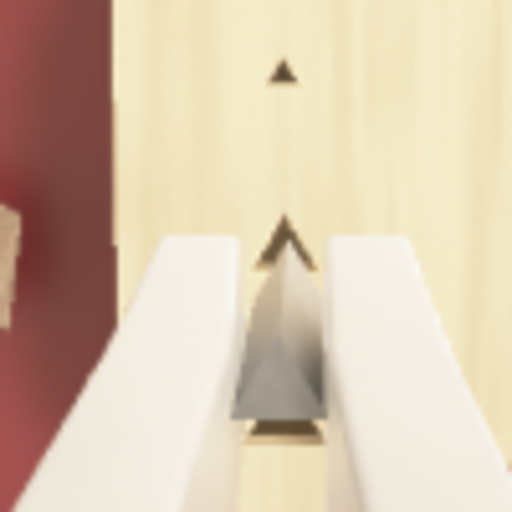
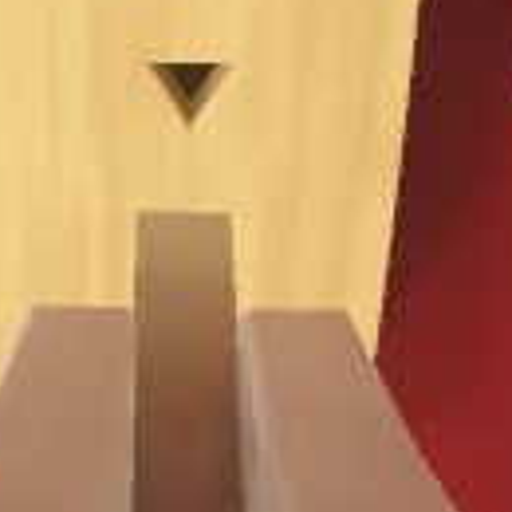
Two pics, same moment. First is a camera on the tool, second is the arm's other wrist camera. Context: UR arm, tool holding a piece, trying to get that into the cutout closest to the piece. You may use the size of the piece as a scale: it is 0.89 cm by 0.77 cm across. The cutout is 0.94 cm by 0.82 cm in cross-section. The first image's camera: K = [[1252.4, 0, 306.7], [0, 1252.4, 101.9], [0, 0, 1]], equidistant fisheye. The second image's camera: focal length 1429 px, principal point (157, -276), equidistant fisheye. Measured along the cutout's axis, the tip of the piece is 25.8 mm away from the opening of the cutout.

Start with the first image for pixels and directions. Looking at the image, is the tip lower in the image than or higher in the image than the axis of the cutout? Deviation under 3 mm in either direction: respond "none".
none

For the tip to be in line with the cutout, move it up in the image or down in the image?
down

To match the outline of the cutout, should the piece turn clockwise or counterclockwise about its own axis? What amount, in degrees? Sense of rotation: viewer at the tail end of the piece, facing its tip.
0 degrees
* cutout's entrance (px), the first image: (283, 252)
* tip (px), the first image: (288, 280)
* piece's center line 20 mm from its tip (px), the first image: (285, 316)
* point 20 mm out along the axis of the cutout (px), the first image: (280, 279)
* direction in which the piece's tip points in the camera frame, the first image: [0.00, -0.06, 1.00]
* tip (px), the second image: (182, 232)
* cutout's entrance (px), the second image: (192, 86)
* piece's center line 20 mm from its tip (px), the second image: (184, 372)
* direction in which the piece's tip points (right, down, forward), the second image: [0.01, -0.29, 0.96]
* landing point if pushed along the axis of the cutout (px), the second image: (180, 94)
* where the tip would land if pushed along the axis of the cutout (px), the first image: (292, 245)

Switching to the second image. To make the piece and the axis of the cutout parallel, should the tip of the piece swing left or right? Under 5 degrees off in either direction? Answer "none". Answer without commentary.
none
